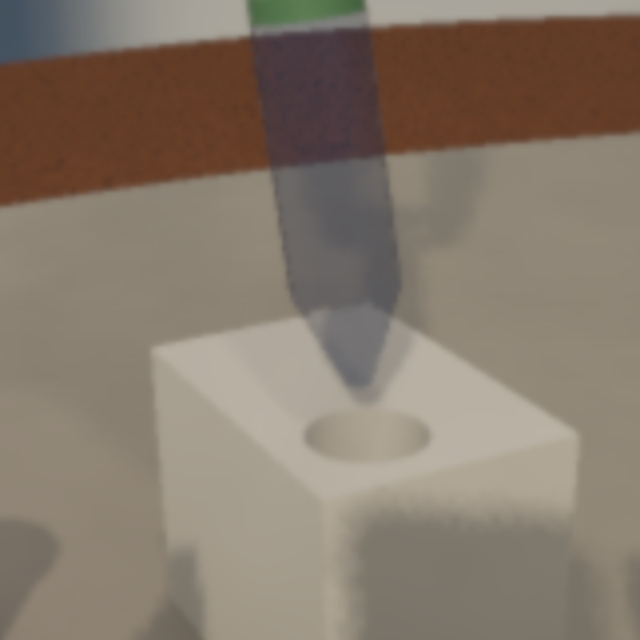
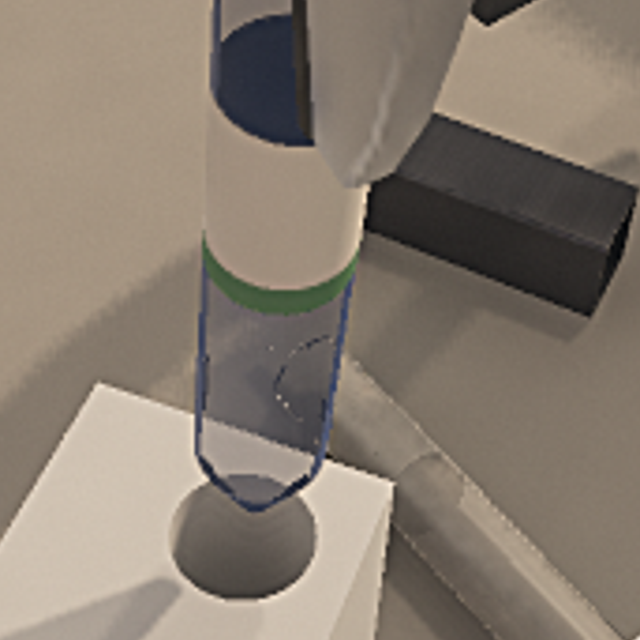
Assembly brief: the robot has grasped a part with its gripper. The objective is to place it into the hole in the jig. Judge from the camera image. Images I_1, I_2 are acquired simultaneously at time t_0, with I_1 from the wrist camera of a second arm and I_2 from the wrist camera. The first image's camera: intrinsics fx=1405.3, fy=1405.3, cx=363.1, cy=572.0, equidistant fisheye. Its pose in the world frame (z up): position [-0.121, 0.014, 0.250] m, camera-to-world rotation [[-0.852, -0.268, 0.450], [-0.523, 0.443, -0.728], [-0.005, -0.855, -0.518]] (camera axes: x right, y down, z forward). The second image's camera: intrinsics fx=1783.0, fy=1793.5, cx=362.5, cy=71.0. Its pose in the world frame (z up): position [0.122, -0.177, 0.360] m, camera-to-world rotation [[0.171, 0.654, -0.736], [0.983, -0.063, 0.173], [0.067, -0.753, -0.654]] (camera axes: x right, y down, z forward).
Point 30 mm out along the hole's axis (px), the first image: (366,252)
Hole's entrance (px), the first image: (367,434)
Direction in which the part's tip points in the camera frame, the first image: [0.13, 0.88, 0.45]
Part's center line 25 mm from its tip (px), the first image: (337,225)
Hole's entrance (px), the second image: (243,535)
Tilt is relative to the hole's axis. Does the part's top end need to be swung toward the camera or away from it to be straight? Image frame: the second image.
The top end needs to be swung away from the camera.
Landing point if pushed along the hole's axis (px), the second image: (253,538)
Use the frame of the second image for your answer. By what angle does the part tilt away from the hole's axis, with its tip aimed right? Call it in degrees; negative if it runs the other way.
-1
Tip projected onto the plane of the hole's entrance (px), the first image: (359,436)
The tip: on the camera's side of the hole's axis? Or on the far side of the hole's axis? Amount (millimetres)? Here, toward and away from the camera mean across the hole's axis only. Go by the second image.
0.5 mm to the camera's side
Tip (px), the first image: (358,383)
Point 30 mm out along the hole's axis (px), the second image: (248,393)
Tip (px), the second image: (255,498)
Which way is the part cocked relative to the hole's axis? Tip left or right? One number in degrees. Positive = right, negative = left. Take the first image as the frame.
7
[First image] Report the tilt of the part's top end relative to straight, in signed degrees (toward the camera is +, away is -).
-4°
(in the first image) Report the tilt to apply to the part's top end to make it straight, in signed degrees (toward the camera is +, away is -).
+4°
